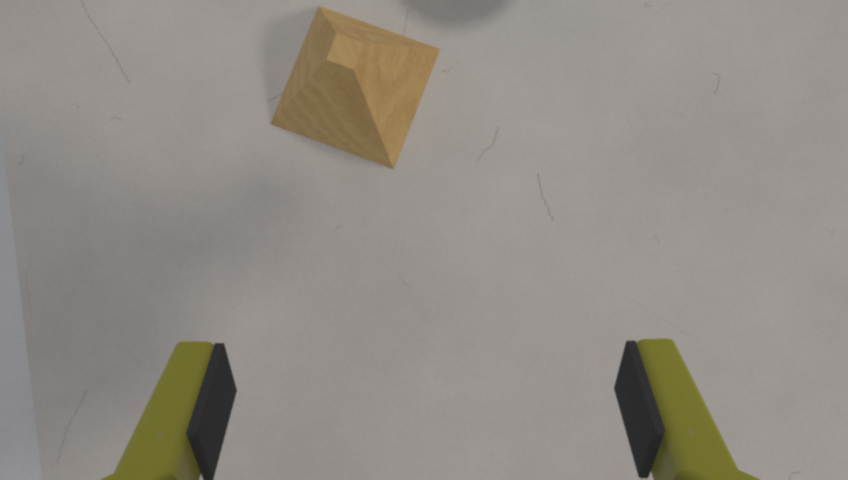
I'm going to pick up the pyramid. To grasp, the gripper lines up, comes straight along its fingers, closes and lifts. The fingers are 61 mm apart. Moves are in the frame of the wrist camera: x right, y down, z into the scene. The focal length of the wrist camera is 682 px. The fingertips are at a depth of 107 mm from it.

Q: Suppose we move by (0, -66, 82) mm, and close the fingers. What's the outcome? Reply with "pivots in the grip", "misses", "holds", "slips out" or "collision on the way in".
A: collision on the way in

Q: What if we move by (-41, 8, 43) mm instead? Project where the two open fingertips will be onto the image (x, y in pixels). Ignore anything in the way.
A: (101, 367) and (377, 365)

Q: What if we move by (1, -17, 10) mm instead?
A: (251, 258) and (606, 255)

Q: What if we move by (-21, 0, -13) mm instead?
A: (50, 384) and (492, 381)

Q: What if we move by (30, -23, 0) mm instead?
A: (420, 217) and (808, 214)
